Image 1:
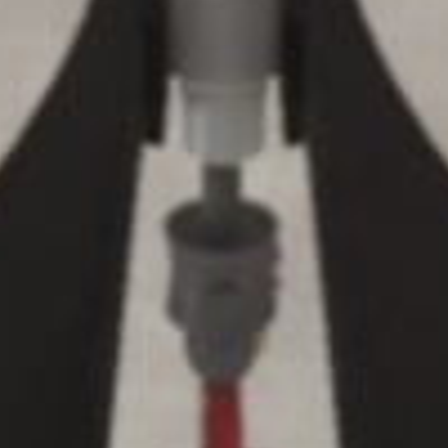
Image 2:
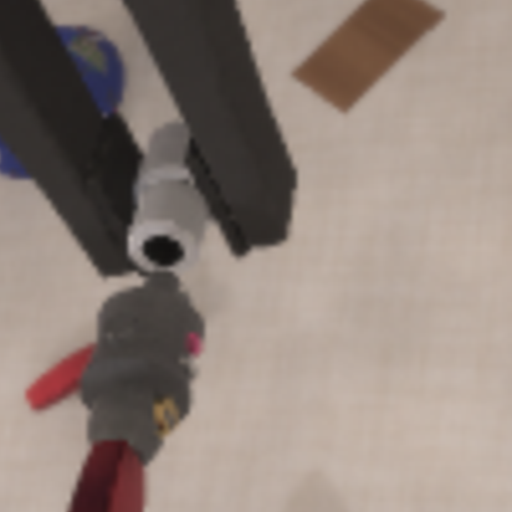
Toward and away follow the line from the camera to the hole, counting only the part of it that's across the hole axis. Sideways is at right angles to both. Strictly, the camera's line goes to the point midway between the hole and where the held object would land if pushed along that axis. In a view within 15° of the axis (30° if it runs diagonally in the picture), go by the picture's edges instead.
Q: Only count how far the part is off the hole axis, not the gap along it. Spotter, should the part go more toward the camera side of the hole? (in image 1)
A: Yes
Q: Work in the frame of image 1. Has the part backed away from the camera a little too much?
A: Yes
